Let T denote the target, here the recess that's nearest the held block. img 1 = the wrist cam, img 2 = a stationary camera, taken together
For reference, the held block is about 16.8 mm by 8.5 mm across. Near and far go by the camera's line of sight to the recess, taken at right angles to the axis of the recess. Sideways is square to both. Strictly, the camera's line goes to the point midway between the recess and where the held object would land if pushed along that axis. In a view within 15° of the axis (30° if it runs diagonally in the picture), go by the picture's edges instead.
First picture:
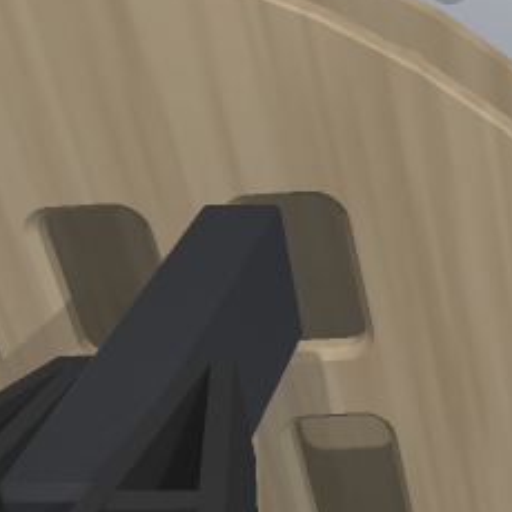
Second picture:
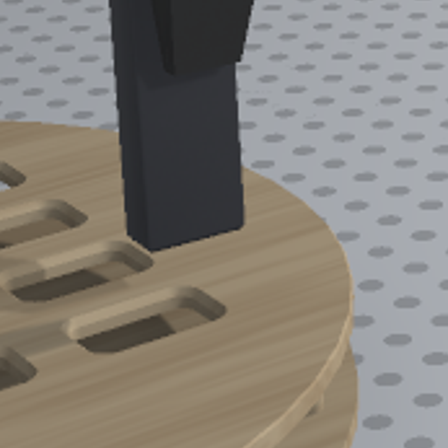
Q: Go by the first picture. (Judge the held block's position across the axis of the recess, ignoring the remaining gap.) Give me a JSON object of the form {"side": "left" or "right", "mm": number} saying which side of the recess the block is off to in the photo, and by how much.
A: {"side": "left", "mm": 4.9}
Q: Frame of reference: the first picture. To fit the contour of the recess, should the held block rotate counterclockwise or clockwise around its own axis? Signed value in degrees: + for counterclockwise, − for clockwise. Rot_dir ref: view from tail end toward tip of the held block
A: 3
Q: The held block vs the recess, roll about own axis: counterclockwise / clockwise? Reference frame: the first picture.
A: Clockwise
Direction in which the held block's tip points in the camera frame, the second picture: [0.01, 0.97, 0.25]
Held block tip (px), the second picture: (186, 234)
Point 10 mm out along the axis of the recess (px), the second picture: (140, 260)
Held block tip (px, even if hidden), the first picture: (256, 268)
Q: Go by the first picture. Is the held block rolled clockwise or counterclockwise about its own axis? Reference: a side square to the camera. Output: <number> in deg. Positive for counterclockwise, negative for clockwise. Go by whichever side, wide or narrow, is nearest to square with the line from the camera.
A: 35
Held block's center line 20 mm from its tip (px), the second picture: (178, 115)
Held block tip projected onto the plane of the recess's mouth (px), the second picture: (191, 303)
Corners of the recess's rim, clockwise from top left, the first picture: (225, 205), (334, 199), (368, 350), (266, 356)
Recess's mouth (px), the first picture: (299, 280)
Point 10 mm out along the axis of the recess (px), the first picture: (277, 323)
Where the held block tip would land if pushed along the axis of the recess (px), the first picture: (283, 220)
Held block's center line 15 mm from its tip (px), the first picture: (213, 340)
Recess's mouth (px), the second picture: (144, 318)
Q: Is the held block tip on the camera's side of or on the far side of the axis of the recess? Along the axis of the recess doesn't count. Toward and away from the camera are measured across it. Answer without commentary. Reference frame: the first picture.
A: Camera's side
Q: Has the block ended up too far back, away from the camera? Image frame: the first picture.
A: No
